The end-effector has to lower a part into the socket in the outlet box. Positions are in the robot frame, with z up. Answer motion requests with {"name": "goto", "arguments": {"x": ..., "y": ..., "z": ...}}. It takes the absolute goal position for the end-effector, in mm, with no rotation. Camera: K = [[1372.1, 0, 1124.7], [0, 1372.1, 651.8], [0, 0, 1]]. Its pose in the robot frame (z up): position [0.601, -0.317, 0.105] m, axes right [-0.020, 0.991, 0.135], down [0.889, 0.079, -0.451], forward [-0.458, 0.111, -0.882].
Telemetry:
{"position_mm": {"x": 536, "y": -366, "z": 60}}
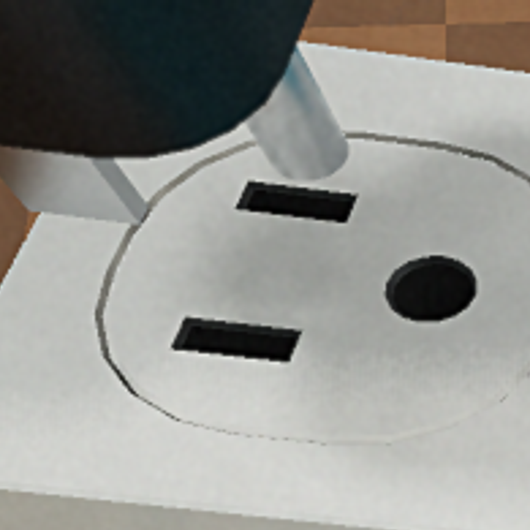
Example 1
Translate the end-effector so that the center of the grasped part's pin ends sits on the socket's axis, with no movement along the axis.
{"name": "goto", "arguments": {"x": 537, "y": -362, "z": 60}}

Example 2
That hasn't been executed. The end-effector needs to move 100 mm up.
{"name": "goto", "arguments": {"x": 536, "y": -366, "z": 160}}
